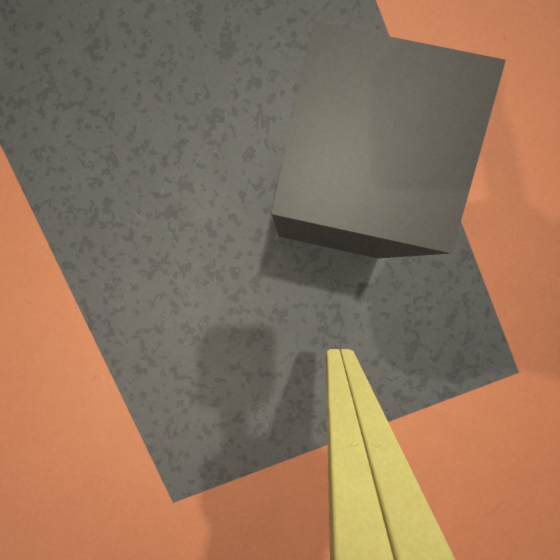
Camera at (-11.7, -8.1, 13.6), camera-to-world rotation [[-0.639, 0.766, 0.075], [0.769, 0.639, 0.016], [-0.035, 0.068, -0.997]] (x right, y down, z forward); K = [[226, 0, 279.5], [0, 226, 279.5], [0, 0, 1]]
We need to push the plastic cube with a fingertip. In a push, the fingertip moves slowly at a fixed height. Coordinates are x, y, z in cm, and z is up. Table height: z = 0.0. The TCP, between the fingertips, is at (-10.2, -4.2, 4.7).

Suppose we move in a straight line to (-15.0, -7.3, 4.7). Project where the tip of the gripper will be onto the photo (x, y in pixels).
(359, 208)

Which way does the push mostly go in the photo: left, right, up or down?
up

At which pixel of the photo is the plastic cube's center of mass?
(355, 176)

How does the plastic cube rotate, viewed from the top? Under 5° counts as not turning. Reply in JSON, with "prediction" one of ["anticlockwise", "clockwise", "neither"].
{"prediction": "neither"}

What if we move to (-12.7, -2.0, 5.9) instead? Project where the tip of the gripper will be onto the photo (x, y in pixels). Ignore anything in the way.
(445, 354)

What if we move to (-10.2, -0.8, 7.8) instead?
(465, 483)

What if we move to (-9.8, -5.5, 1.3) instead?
(302, 319)

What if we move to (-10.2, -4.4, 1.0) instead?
(321, 326)

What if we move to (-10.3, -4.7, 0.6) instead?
(318, 320)

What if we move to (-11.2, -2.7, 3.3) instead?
(370, 347)

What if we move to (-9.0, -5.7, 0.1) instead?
(289, 324)
